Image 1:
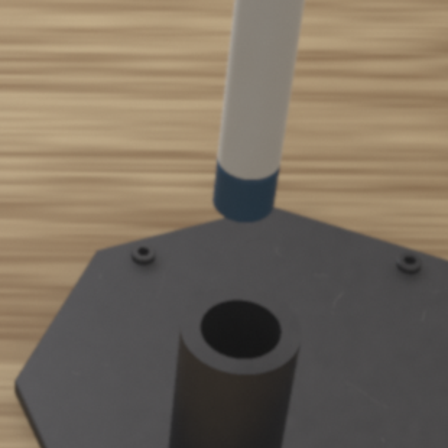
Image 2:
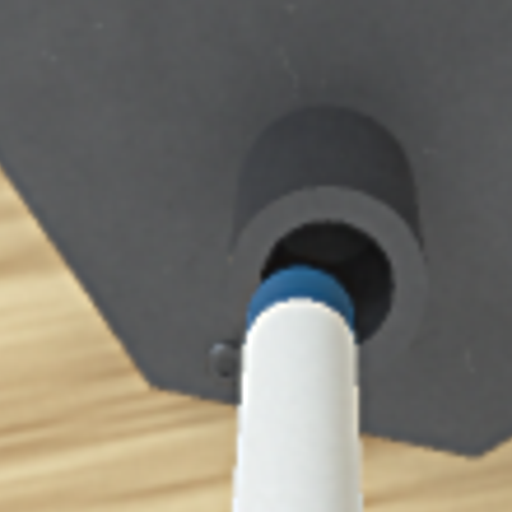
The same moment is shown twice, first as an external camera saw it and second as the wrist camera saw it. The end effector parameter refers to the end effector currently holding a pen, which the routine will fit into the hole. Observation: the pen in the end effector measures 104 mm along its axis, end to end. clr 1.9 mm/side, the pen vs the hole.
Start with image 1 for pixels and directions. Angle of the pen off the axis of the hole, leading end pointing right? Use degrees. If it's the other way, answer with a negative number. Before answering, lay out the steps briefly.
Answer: Leading end at (242, 205)
30 mm back along its center line: (261, 60)
If it were straight, that would be at (262, 57)
The difference has a component of 0.2 px right
At about 6.82 px/mm, that's 0.2 / 6.82 = 0.0 mm
Its tail end leans asin(0.0 / 30) = 0° that way
Answer: 0

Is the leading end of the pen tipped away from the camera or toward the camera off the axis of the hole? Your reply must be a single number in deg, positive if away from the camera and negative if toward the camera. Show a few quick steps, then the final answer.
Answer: If it were straight, the pen would be seen about 47° from end-on
It's seen about 46° from end-on
Its tail end leans 47 - 46 = 1° toward the camera, so its leading end points away from the camera
Answer: 1

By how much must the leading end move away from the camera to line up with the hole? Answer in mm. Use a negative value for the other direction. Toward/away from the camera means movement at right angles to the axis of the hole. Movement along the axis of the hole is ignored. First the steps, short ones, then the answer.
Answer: Image 1: leading end at (242, 205), hole at (240, 329)
Image 2: leading end at (300, 317), hole at (327, 287)
Let g be the gap along the axis, d the offset away from image 1's camera, and s the offset to the right in image 1
s ≈ -2.4 mm
In image 1 it looks 19.8 mm out along the axis: 0.68 g + 0.73 d = 19.8
In image 2 it looks 2.7 mm out along the axis: 0.28 g - 0.96 d - 0.02 s = 2.7
Solving: g = 24.4 mm, d = 4.4 mm
Answer: -4.4
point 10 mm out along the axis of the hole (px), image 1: (246, 288)
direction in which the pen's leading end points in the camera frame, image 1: [0.02, 0.67, 0.74]
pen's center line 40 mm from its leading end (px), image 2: (298, 476)
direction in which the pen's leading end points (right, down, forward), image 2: [0.00, -0.49, 0.87]
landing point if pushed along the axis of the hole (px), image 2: (302, 245)
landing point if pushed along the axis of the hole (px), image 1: (229, 309)

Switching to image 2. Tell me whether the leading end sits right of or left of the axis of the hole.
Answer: left

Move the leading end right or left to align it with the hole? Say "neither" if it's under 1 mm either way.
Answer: right
